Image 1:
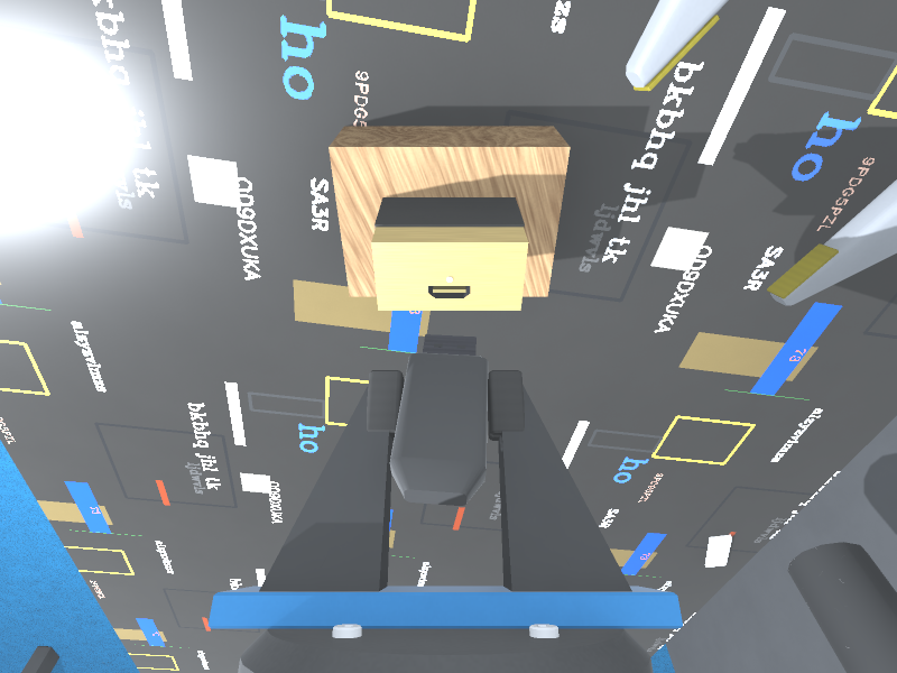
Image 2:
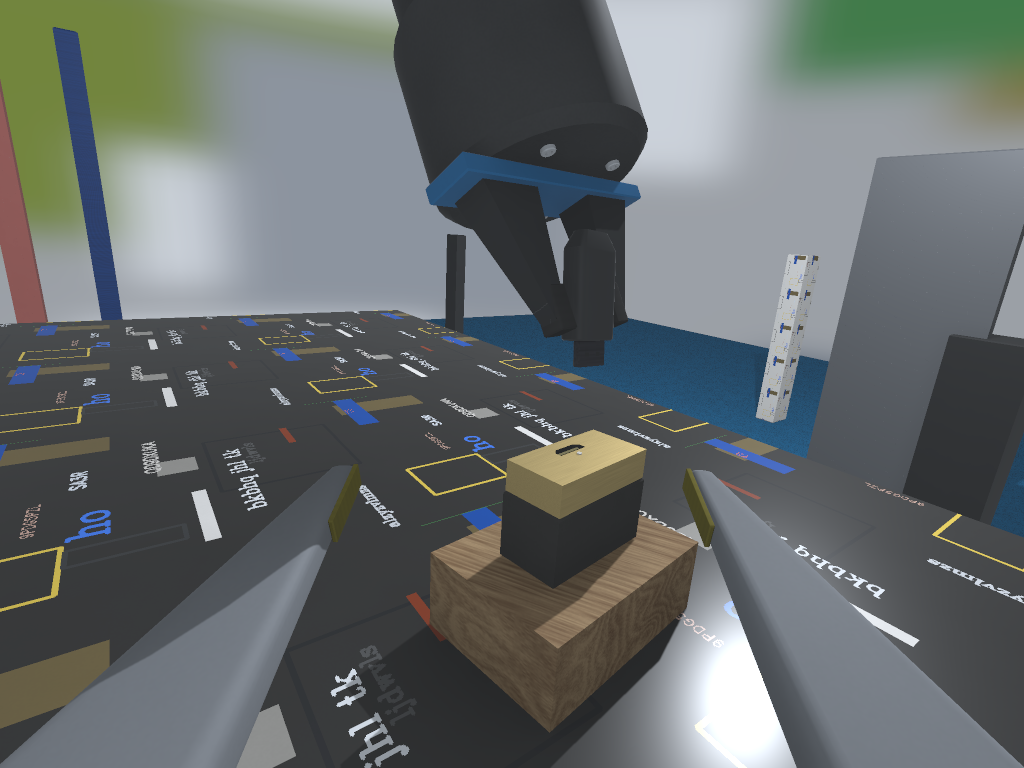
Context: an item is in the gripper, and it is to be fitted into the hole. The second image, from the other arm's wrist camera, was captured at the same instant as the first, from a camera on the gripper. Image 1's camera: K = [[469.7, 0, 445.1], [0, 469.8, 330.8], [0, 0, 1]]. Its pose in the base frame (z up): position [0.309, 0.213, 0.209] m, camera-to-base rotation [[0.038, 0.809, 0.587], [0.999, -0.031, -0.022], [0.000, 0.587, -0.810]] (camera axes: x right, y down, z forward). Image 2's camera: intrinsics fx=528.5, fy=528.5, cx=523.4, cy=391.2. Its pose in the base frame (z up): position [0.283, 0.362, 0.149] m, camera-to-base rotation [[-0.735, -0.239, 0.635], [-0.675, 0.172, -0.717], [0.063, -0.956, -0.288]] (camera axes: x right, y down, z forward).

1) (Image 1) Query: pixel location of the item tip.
(450, 340)
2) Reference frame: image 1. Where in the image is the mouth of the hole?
(449, 292)
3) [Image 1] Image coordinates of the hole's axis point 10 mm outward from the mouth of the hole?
(449, 308)
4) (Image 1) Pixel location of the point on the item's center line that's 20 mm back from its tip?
(445, 398)
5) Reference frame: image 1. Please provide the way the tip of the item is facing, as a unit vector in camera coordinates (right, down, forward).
[0.08, -0.69, 0.72]
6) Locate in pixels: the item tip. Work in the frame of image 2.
(586, 365)
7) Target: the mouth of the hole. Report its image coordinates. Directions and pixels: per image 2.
(568, 449)
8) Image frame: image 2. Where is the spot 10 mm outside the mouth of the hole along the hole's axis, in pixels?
(571, 424)
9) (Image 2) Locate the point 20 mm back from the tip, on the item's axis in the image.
(588, 308)
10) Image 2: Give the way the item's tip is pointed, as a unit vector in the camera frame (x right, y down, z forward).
[-0.02, 0.99, 0.14]
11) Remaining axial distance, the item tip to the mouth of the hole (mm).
33.4 mm
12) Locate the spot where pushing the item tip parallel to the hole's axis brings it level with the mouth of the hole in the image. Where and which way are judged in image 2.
(578, 453)
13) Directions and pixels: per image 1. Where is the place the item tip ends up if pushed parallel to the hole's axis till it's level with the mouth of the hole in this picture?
(449, 280)
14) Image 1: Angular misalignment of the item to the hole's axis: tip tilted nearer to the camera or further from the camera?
nearer
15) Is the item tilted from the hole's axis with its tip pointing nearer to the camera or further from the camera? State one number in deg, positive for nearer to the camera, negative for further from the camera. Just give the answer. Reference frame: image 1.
8.1
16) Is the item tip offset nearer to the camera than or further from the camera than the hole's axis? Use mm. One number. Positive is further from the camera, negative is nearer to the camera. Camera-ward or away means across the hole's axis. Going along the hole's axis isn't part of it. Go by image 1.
-4.6
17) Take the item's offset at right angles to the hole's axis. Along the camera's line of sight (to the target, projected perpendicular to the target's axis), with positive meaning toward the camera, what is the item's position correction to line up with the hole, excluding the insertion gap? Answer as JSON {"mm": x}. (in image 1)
{"mm": -4.6}
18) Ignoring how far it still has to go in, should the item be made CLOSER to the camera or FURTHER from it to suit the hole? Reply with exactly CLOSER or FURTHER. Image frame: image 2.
FURTHER
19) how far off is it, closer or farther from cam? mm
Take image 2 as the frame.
closer, 2.9 mm
